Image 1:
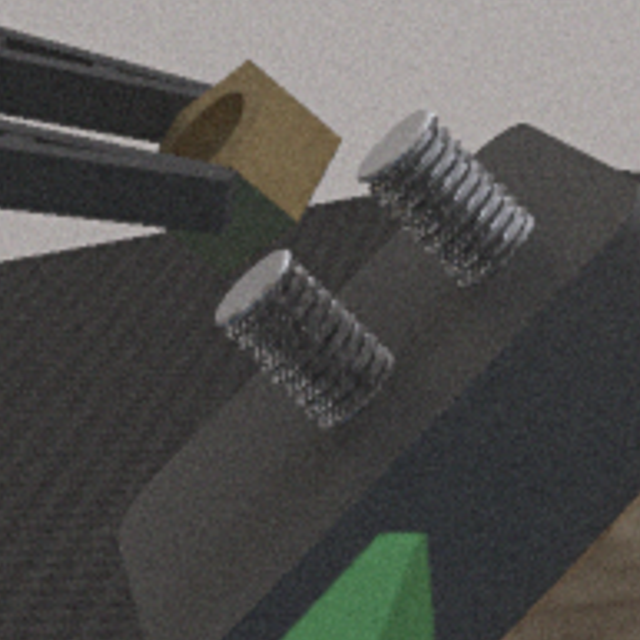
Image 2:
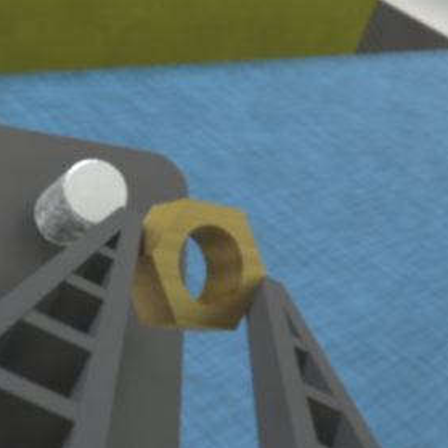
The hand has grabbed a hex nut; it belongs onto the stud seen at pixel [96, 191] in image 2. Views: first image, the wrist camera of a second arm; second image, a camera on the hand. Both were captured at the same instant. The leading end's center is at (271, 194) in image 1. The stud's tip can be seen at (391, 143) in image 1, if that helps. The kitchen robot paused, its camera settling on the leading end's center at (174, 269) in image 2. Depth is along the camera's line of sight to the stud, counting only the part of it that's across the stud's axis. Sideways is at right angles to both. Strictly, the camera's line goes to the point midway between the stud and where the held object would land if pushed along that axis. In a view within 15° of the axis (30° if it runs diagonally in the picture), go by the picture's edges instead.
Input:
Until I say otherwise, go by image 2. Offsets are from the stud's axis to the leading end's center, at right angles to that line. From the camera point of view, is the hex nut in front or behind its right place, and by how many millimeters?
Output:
Behind, 1 mm
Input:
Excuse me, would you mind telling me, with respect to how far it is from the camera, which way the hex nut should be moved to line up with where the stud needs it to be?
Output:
Nearer the camera
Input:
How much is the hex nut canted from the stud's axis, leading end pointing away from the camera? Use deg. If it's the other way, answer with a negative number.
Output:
-6
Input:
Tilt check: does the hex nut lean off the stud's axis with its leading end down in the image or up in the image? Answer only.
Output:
up
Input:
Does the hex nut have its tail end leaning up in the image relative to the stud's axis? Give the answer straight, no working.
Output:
no
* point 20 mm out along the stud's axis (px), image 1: (272, 20)
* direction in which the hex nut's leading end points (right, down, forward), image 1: [0.65, 0.62, 0.43]
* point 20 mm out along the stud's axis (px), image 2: (140, 159)
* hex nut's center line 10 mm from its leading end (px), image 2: (210, 264)
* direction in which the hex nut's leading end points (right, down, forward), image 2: [-0.60, 0.21, 0.77]
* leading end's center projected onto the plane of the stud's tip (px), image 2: (155, 278)
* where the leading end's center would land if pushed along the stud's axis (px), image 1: (323, 246)
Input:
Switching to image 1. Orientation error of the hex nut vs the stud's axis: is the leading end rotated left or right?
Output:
right
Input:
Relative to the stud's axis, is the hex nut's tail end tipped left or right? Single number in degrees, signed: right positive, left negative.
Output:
-5
